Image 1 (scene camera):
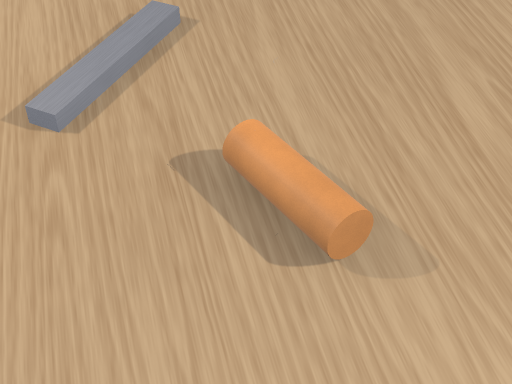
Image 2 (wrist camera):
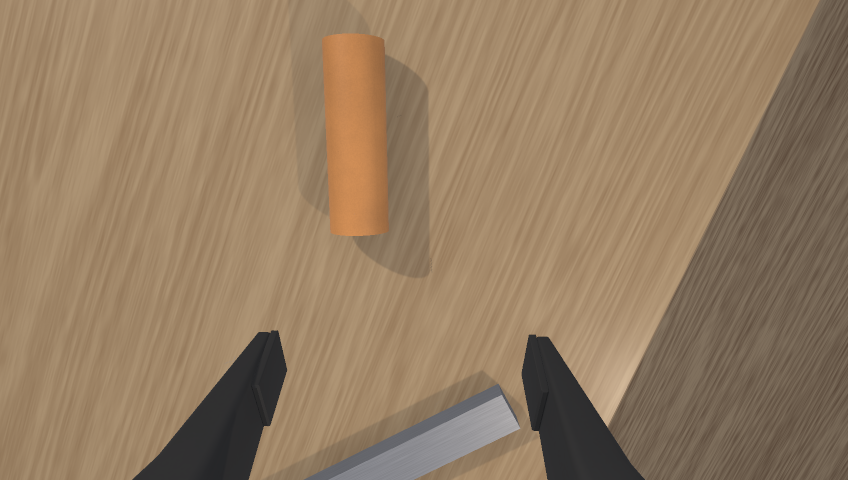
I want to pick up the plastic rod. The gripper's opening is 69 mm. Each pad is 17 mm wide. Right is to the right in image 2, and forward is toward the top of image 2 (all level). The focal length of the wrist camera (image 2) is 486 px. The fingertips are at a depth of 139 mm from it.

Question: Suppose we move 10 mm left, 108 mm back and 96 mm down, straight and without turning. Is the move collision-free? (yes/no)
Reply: yes

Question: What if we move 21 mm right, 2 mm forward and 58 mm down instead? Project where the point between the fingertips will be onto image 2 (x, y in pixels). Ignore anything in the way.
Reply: [462, 290]

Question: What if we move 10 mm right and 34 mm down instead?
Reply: [436, 313]

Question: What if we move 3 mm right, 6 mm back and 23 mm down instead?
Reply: [414, 340]

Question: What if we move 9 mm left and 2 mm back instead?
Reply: [371, 359]

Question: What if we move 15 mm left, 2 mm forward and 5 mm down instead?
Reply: [354, 339]

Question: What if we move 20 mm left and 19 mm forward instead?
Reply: [331, 287]

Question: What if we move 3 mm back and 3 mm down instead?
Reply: [404, 357]
